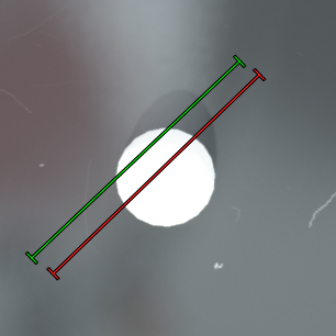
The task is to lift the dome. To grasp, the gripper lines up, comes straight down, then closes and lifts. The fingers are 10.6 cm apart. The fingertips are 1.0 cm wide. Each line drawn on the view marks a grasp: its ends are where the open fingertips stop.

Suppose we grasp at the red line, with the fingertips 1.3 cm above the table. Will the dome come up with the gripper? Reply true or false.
false
